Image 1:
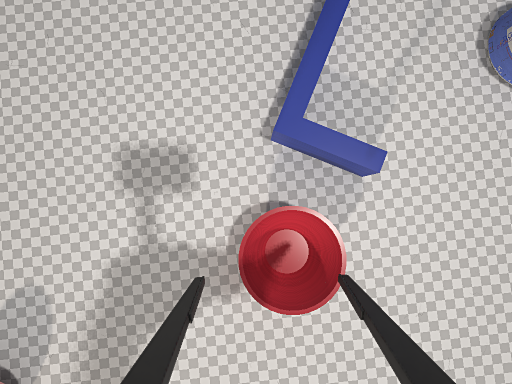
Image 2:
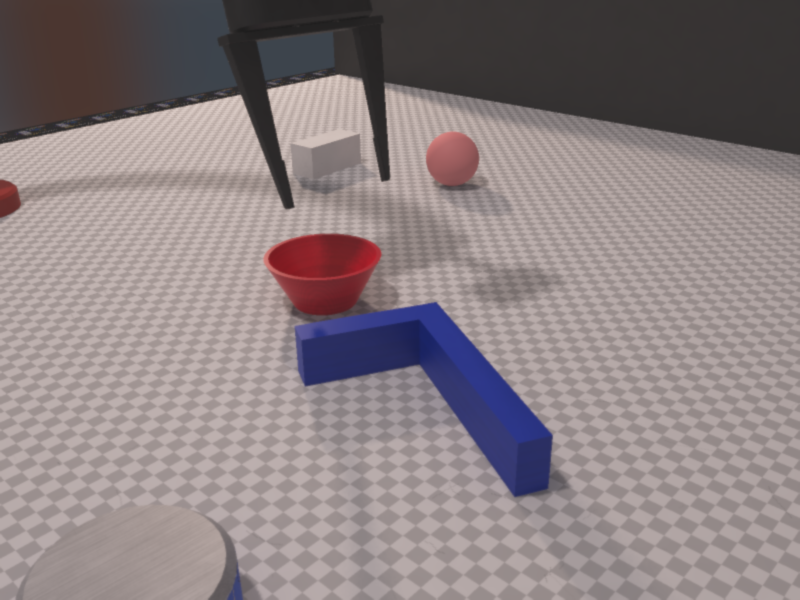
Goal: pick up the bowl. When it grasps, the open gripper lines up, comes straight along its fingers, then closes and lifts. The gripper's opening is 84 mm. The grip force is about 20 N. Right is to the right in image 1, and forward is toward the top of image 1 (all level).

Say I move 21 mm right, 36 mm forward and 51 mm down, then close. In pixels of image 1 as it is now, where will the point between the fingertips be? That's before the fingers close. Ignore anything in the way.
(292, 216)

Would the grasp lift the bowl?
No
